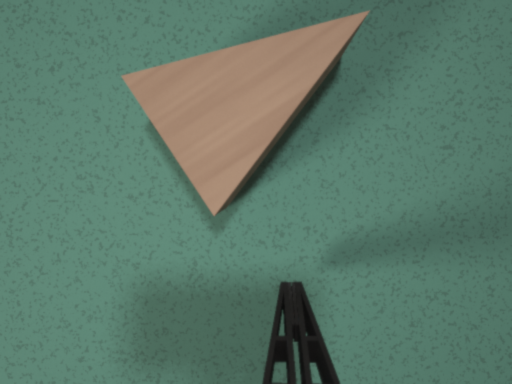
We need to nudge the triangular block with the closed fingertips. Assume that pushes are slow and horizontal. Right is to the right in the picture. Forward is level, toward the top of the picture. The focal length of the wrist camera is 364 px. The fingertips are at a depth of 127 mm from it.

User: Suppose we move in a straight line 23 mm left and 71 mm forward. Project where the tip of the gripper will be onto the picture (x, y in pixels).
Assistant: [224, 85]

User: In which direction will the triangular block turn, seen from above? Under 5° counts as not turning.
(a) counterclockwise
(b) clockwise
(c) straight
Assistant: b

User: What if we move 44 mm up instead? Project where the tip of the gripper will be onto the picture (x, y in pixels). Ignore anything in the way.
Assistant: [305, 345]

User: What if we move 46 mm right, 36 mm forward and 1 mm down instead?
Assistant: [422, 188]
